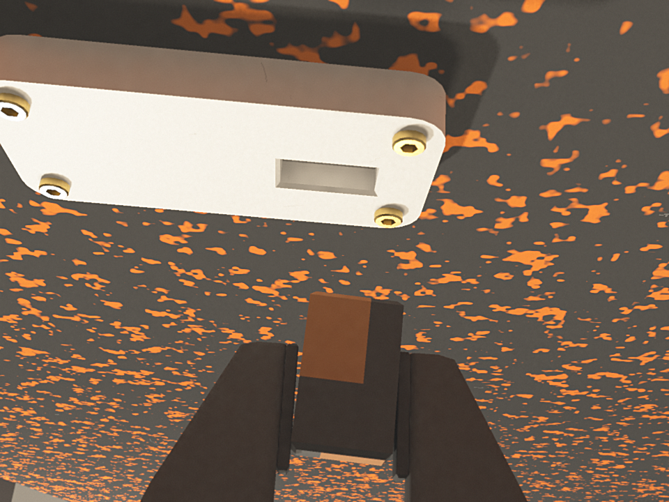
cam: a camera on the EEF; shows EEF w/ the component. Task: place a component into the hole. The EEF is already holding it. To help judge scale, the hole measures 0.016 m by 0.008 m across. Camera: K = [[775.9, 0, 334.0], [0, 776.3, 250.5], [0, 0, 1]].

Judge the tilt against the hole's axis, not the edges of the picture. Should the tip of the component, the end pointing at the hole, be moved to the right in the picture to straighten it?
No
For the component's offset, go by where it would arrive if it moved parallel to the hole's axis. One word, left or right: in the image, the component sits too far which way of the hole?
right
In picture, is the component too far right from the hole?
Yes
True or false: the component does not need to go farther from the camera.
True
